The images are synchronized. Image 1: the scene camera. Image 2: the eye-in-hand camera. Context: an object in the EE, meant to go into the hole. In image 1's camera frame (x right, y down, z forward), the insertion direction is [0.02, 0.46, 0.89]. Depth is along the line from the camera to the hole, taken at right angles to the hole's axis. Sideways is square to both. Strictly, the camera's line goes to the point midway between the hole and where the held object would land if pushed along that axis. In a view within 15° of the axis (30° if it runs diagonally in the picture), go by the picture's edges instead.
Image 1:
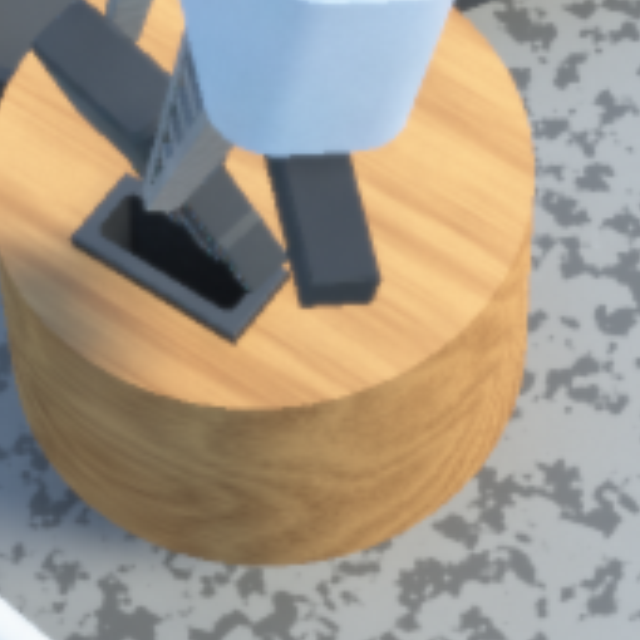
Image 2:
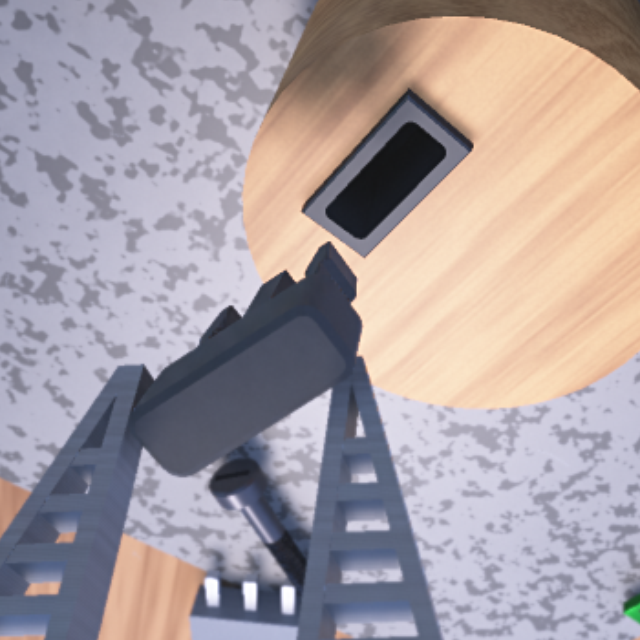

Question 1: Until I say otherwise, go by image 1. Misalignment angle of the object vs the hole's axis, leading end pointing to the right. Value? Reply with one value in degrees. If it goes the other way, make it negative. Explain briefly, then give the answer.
Leading end at [228, 237]
30 mm back along its center line: [142, 117]
If it were straight, that would be at [220, 119]
The difference has a component of 77.7 px to the left
At about 7.53 px/mm, that's 77.7 / 7.53 = 10.3 mm
Its back end leans asin(10.3 / 30) = 20° that way, so its leading end points to the right
Answer: 20

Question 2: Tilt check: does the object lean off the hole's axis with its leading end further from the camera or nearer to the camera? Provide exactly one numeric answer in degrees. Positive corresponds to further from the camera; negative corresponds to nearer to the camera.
-5

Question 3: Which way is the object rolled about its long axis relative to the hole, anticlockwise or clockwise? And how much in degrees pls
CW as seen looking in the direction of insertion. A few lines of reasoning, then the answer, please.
Across its leading end, its midline runs from [209, 254] to [248, 219]
Matched to the hole, that would run from [214, 257] to [243, 216]
So it's rolled about 16° clockwise
Answer: 16° clockwise

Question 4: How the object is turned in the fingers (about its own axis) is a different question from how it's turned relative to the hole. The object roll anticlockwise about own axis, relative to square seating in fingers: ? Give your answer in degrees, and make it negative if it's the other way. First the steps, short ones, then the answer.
Across its leading end, its midline runs from [209, 254] to [248, 219]
Square in the fingers, that would run from [204, 246] to [252, 227]
So it's rolled about 28° anticlockwise
Answer: 28

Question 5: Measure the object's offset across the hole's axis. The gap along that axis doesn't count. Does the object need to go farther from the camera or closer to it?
Farther from the camera, by 12.3 mm.

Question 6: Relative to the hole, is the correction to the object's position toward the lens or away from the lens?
Away from the lens

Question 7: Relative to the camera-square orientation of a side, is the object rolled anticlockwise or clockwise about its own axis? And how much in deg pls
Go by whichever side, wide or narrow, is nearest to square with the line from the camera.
9° anticlockwise

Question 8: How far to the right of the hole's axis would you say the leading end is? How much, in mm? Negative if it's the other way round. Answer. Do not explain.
7.2

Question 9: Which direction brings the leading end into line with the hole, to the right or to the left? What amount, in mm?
7.2 mm left

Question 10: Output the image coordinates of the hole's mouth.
[179, 252]

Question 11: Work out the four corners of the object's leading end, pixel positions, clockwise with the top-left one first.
[168, 216], [206, 181], [290, 258], [252, 294]

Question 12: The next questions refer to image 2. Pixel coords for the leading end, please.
[289, 295]

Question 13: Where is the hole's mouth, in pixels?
[384, 183]

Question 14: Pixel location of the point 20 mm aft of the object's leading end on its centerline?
[269, 336]

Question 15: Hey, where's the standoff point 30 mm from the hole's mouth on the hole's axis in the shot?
[360, 287]

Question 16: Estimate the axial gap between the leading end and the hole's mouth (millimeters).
23.3

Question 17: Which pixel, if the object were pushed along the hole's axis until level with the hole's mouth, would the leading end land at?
[314, 215]

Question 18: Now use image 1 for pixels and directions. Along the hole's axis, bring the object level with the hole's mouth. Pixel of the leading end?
[234, 321]
